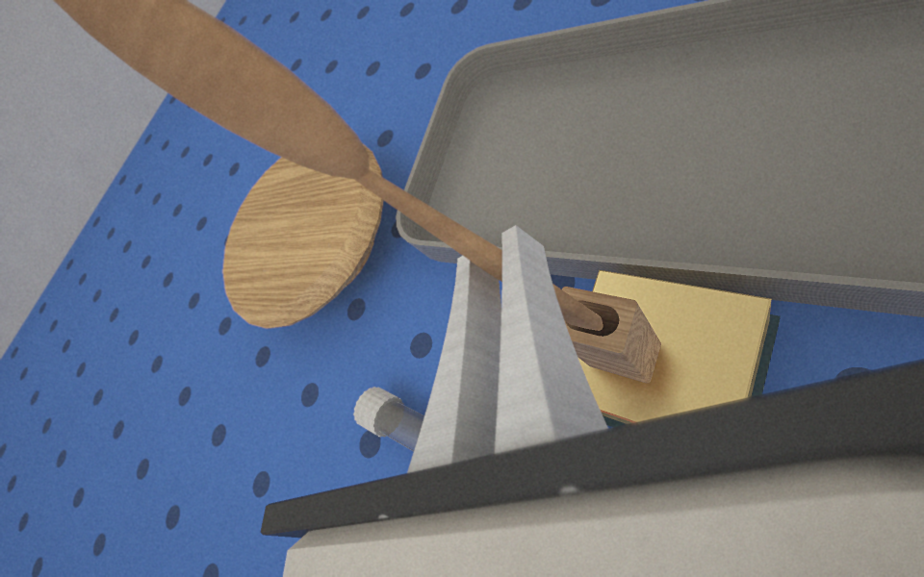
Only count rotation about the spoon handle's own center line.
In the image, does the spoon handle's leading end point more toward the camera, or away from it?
Away
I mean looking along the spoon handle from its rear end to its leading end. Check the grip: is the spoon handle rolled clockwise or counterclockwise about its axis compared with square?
Clockwise
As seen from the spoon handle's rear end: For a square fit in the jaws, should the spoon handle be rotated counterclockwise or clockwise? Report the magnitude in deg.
29 deg counterclockwise
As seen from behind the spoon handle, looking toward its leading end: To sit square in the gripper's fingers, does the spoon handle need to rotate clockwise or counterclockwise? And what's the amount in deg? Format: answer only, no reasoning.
29 deg counterclockwise
